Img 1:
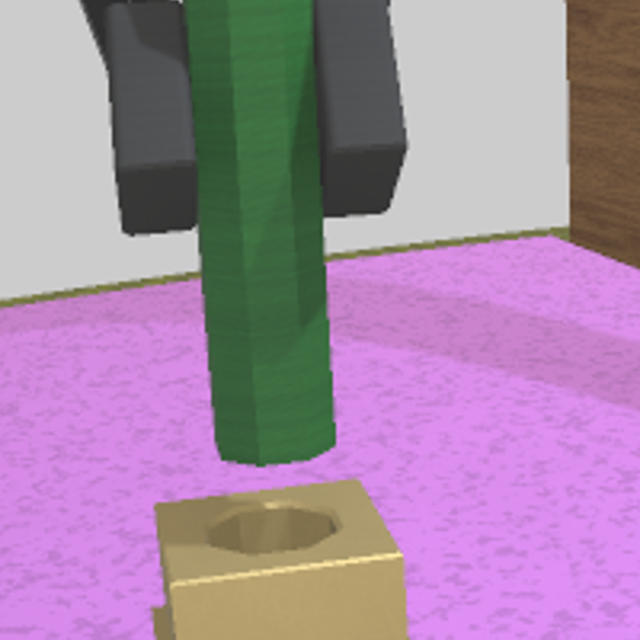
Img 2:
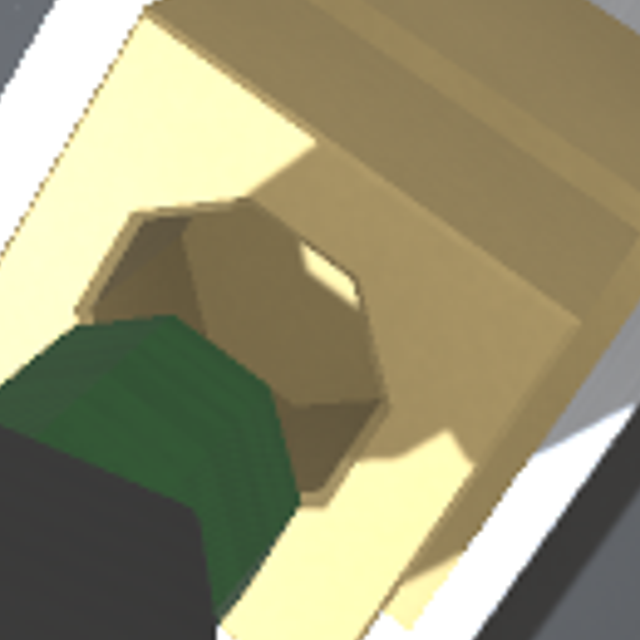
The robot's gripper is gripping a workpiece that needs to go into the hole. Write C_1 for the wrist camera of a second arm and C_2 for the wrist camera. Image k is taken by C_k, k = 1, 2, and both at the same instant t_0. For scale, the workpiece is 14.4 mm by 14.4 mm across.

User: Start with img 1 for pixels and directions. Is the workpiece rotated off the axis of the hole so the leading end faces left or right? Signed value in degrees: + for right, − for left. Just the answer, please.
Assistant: 0
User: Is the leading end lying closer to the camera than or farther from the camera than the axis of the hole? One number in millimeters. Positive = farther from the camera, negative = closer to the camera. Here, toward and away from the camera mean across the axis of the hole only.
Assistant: +1.0
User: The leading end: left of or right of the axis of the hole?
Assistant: right
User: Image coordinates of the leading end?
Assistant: (275, 446)
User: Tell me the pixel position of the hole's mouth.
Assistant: (271, 526)
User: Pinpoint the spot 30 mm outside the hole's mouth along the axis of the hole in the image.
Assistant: (252, 294)
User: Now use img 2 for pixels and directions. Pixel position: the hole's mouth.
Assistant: (227, 357)
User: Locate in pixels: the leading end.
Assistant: (157, 457)
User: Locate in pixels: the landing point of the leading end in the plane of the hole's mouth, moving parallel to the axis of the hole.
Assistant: (227, 386)
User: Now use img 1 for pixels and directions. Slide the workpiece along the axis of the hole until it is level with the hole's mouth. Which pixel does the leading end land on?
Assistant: (281, 522)
